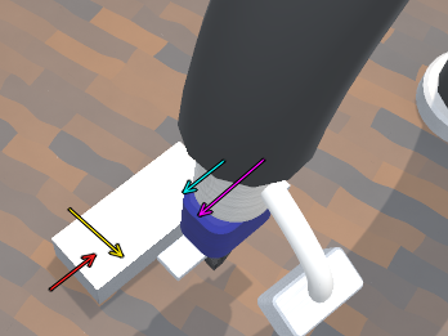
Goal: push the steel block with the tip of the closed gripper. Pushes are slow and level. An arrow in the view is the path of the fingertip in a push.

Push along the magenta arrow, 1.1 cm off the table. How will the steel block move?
It slides, and turns clockwise by about 10° (seen from above).
